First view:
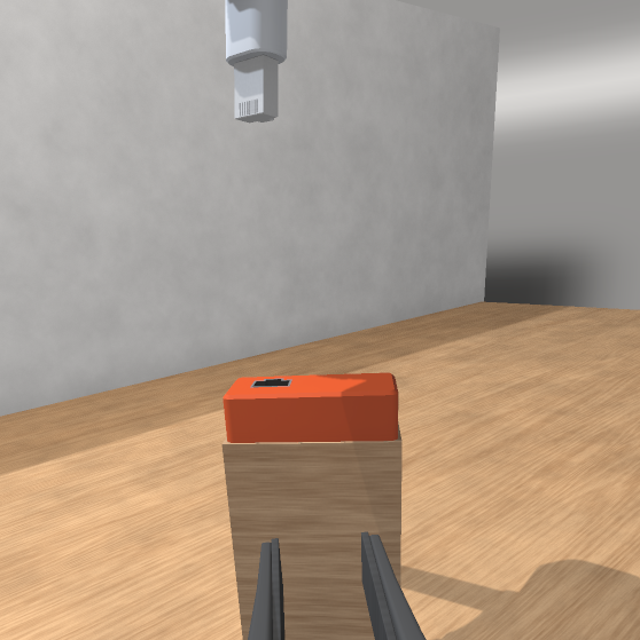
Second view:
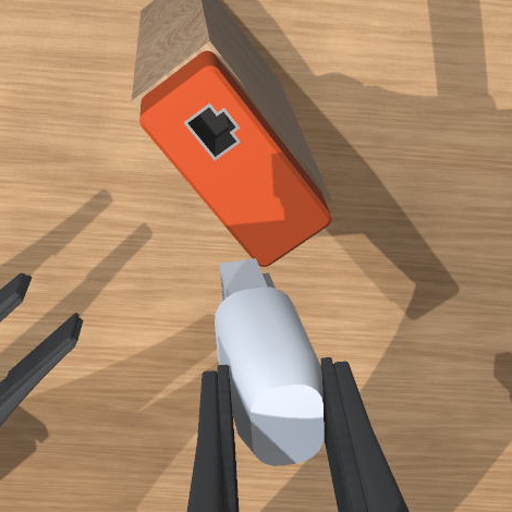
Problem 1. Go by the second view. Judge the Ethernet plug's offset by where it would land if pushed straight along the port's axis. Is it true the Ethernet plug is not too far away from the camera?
No
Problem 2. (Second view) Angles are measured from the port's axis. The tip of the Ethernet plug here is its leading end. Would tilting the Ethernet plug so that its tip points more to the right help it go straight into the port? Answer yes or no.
yes
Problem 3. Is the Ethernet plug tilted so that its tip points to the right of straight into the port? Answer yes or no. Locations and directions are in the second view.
no
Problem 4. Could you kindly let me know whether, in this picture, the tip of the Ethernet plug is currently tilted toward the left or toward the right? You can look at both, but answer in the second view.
The tip is tilted toward the left.
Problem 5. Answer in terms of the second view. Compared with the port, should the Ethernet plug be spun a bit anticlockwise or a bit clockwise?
anticlockwise
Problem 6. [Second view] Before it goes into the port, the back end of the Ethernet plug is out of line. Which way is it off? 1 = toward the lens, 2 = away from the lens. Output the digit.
2
